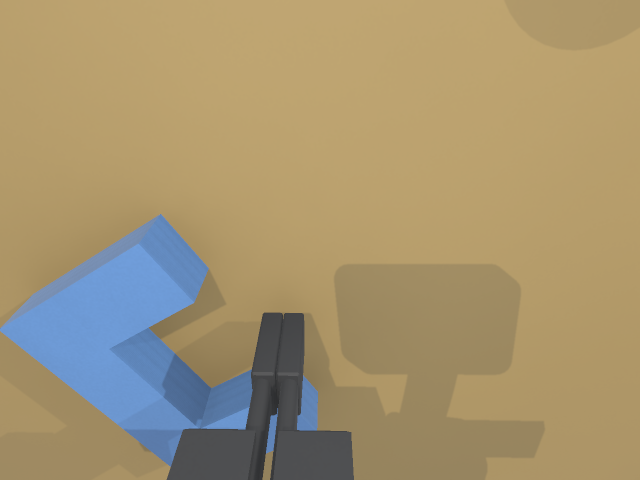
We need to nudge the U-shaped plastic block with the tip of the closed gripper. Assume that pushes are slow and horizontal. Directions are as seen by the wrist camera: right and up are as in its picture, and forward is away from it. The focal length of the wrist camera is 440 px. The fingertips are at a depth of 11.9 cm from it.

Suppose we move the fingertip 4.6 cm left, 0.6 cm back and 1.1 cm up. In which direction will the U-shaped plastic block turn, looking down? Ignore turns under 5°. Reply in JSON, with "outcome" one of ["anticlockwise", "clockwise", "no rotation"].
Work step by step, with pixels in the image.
The push goes from [284, 332] to [105, 293].
In the image, it goes mostly left.
The center of mass is at [167, 369].
The push's line passes above the center of mass.
Pushing left, above the center of mass, turns it counterclockwise.
Answer: {"outcome": "anticlockwise"}
